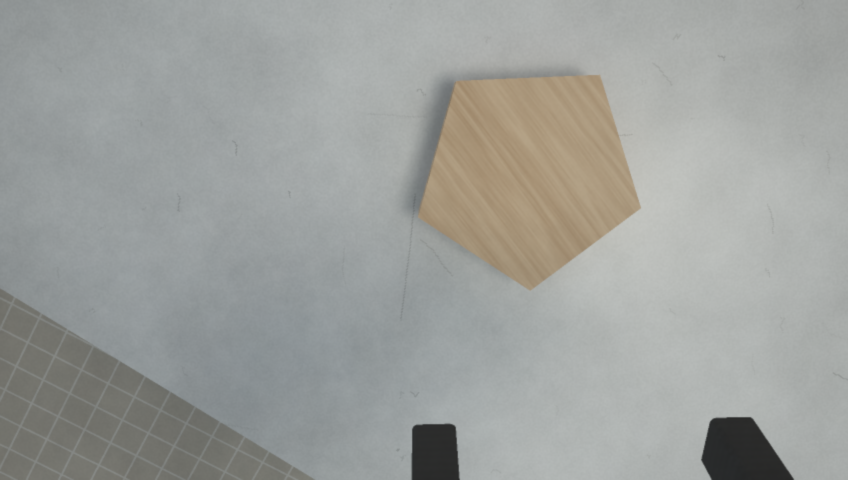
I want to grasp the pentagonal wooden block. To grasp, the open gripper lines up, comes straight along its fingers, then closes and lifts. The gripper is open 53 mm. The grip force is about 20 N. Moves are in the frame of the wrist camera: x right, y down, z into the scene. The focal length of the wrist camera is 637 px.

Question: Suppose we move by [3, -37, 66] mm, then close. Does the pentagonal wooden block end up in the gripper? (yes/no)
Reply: no

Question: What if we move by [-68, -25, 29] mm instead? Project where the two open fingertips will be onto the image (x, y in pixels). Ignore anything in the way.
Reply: [188, 312] and [393, 307]

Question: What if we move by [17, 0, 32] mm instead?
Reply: [515, 406] and [716, 401]
